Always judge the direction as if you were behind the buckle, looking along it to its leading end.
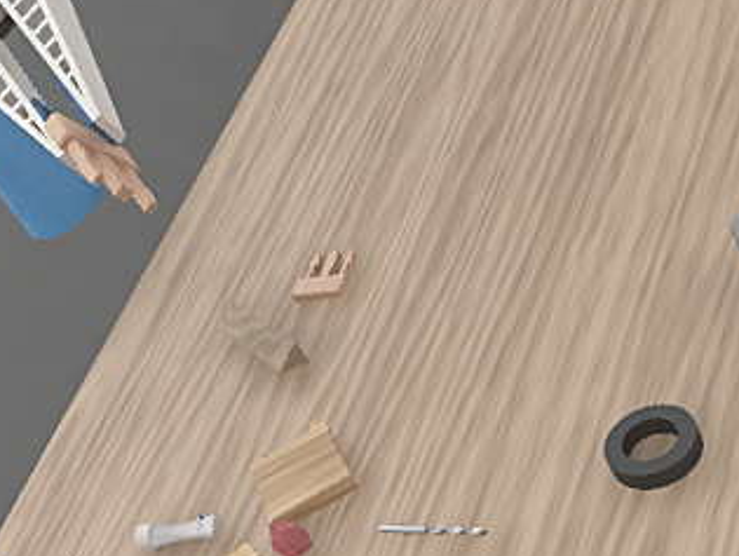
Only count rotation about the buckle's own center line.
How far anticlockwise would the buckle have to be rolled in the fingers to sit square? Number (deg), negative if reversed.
9.8

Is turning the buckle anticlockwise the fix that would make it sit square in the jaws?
Yes
